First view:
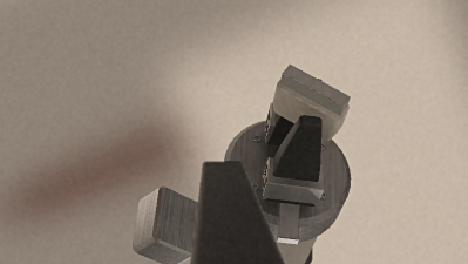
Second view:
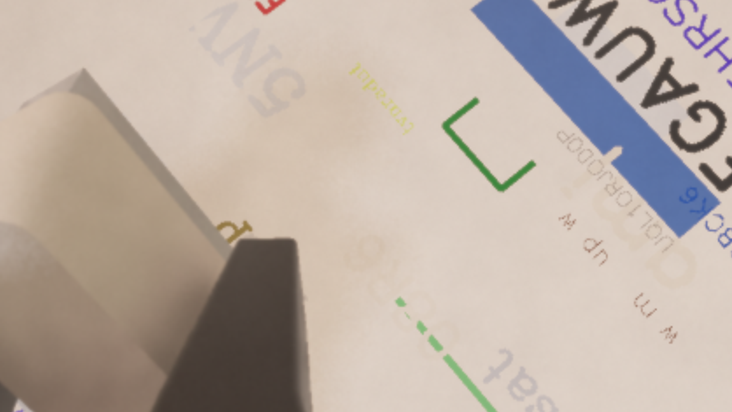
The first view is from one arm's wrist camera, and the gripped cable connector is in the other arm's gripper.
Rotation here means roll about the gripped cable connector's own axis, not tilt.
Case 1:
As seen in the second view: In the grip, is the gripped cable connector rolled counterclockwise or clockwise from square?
Counterclockwise

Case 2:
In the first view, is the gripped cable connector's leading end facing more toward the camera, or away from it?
Toward
